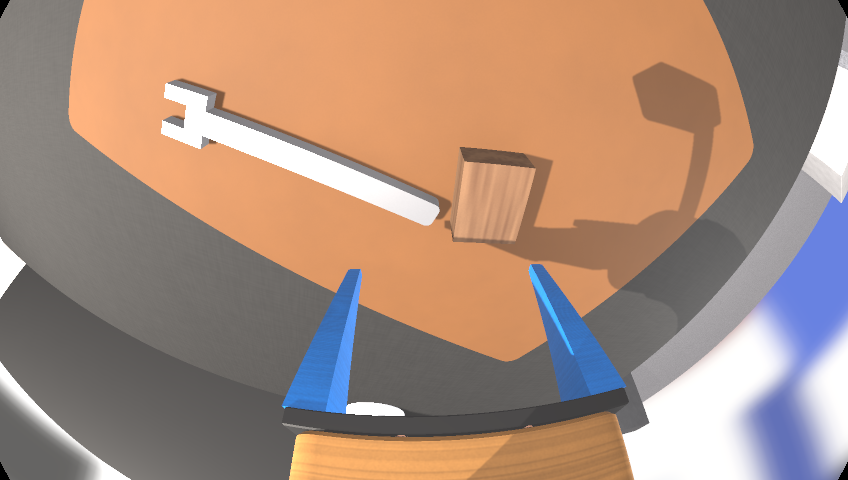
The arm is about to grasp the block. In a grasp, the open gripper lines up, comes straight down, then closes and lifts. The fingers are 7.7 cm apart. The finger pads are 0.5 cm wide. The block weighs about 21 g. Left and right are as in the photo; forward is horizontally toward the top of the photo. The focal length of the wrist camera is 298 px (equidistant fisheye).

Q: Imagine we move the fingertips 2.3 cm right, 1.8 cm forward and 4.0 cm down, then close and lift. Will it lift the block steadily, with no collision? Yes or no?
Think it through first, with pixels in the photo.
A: Open fingertips: (412, 191) and (553, 191)
Their height above the table: 1.3 cm
Way in: clear.
The fingers overlap it by 0.7 cm from their tips.
Width at the pads: 3.5 cm
Once gripped, the pads press on it head-on.
Weight: about 21 g
Center of mass: (489, 197), 0.5 cm horizontally from the middle of where it's gripped
The pads can hold that.
Answer: Yes

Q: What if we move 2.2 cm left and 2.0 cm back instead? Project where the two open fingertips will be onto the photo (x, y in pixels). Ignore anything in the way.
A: (324, 299) and (477, 298)

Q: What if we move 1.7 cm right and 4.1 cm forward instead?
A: (393, 189) and (588, 190)

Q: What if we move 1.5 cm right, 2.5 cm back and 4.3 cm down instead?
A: (400, 252) and (523, 248)
